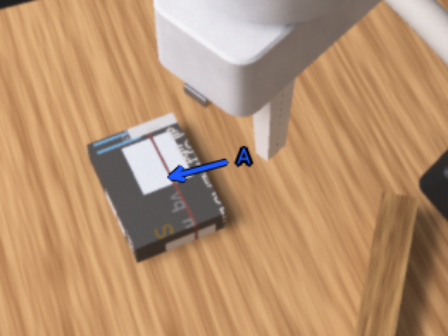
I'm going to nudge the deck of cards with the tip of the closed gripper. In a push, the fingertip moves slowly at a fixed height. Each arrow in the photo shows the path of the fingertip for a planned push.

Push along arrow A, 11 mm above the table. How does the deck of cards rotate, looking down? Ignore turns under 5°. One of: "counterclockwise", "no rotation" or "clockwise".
no rotation
